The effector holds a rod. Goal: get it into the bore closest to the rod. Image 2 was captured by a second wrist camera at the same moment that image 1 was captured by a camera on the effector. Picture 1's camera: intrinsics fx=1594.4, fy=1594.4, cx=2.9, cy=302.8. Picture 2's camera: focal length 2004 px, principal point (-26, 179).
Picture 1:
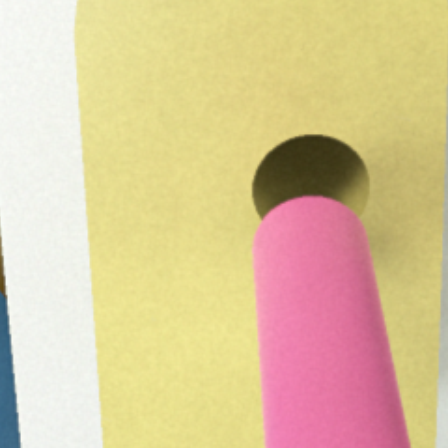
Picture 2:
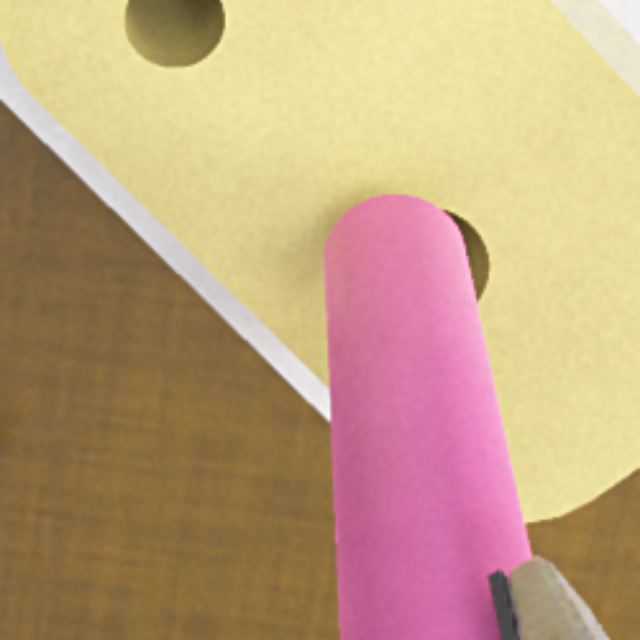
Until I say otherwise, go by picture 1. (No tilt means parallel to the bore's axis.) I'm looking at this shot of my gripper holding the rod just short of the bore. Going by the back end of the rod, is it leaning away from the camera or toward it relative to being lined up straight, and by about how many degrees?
Away from the camera, 3°
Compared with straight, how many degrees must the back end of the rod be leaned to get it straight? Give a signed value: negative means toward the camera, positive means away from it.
-3°
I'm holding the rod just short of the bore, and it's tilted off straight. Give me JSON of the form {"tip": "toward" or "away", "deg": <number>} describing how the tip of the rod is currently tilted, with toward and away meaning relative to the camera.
{"tip": "toward", "deg": 3}
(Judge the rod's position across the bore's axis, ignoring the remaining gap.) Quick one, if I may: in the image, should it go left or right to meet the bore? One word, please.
right
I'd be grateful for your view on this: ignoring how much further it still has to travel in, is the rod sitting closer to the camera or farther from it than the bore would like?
farther
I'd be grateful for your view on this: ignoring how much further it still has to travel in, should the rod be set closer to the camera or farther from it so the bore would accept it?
closer
